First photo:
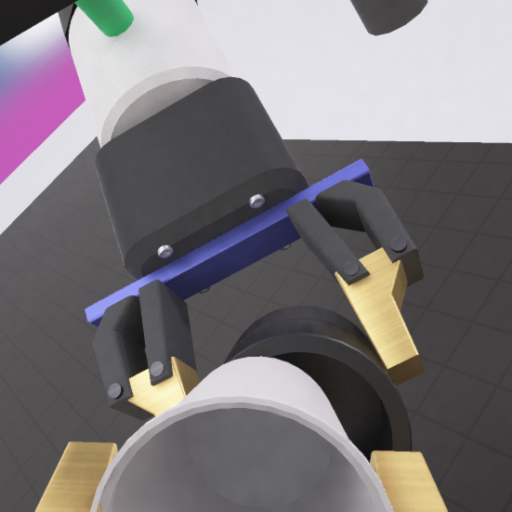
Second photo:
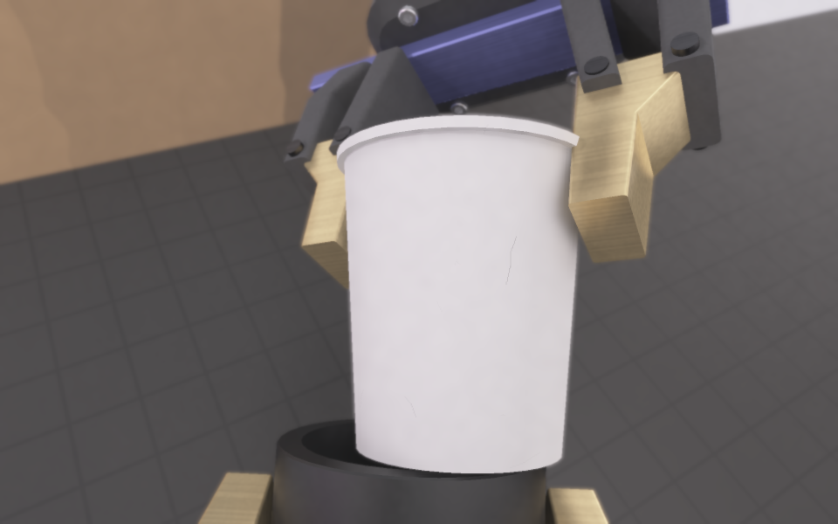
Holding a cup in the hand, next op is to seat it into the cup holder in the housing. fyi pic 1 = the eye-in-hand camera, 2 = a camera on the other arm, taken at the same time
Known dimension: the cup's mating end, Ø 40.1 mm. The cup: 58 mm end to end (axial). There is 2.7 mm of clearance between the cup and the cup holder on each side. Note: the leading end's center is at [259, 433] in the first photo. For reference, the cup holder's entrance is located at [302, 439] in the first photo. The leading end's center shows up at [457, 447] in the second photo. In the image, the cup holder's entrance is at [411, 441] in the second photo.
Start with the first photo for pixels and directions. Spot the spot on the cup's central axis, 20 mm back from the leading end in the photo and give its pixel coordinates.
[254, 463]

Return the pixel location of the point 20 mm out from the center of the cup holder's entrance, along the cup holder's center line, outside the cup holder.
[301, 470]

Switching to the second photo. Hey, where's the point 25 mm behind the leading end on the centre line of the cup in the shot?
[459, 320]

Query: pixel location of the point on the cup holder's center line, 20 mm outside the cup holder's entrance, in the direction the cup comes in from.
[416, 345]

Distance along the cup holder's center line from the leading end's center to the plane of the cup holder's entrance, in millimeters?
1 mm

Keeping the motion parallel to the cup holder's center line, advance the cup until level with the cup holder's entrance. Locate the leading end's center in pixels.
[457, 450]

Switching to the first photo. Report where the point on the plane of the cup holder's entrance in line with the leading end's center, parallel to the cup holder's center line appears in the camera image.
[259, 432]

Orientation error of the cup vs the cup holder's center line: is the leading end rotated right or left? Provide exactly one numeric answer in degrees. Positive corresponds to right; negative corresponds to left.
-1

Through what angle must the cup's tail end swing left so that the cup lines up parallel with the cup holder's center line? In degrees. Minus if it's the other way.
1
